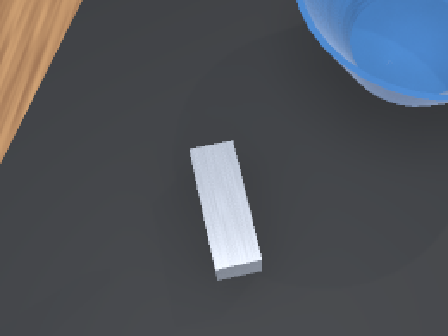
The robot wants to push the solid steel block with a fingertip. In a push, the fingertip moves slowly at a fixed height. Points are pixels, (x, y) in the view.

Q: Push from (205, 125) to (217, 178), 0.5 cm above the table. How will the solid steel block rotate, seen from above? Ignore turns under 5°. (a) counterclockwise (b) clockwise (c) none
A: c
